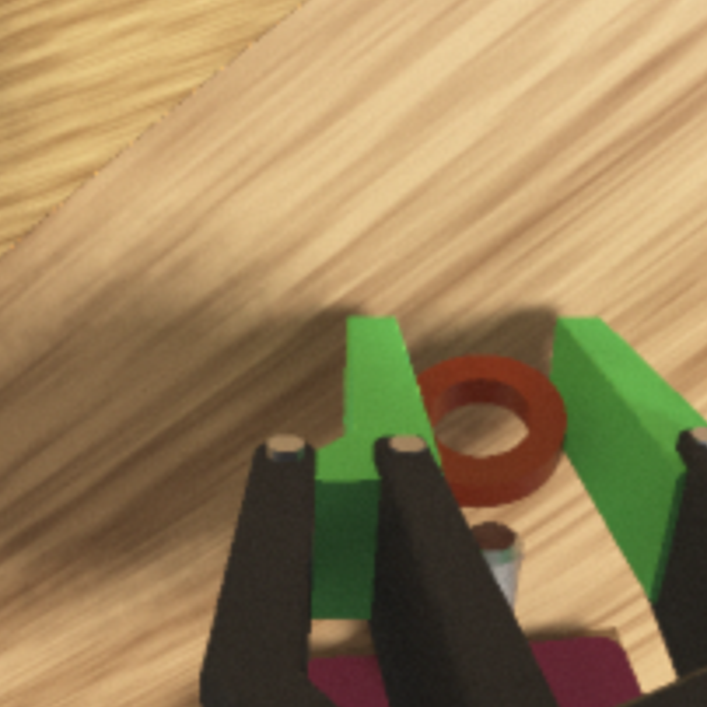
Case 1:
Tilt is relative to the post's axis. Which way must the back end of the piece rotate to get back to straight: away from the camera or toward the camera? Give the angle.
Away from the camera, 18.0°
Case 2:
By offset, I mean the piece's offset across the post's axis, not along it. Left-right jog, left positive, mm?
-3.9 mm
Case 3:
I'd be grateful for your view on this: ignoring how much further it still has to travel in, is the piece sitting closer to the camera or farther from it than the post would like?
farther
